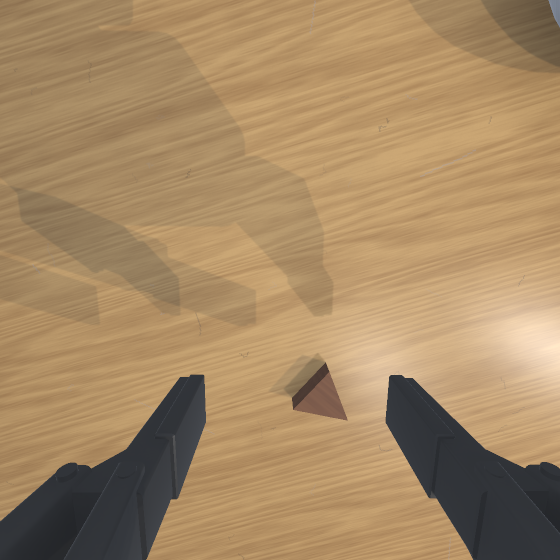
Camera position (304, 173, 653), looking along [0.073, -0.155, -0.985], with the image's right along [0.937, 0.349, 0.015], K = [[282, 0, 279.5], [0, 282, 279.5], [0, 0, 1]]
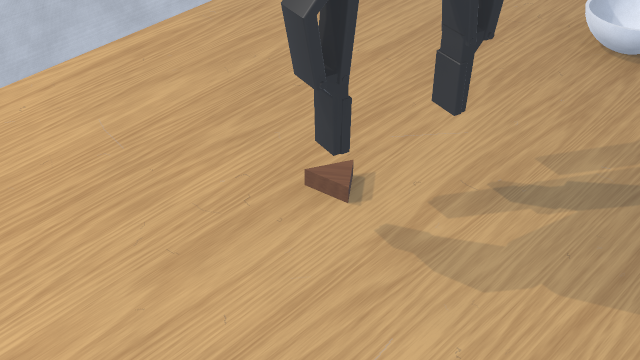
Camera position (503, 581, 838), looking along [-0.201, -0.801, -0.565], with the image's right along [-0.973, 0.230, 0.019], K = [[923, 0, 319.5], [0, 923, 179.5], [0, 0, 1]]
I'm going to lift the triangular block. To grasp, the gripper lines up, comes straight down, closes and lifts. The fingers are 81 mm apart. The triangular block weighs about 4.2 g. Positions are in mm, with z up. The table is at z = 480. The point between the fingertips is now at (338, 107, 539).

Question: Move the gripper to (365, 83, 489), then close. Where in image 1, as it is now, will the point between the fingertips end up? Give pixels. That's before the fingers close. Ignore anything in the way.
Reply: (317, 398)

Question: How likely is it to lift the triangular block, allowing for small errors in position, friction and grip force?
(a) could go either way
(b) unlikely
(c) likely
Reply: c
